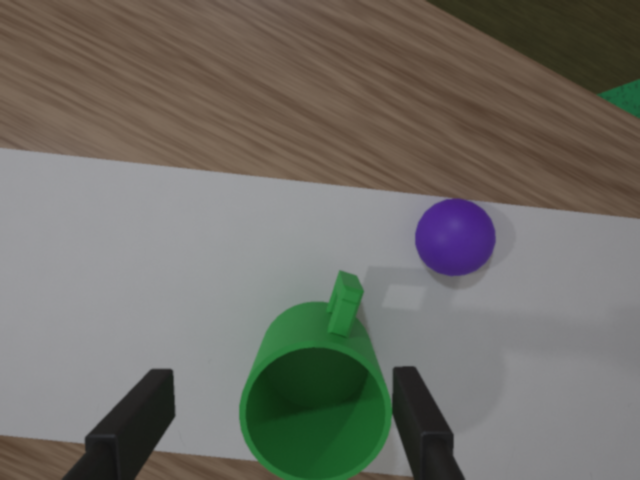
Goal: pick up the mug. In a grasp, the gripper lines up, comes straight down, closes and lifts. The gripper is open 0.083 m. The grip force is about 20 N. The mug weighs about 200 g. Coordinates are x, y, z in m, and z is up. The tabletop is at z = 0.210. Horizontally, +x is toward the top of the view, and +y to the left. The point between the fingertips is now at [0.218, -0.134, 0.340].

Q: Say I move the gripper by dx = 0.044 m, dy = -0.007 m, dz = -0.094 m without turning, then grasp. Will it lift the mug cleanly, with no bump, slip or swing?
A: No.

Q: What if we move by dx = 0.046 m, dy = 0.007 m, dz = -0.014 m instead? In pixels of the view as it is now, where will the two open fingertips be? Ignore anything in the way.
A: [165, 267] and [370, 265]

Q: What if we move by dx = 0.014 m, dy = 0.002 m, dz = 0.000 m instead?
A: [168, 358] and [387, 356]
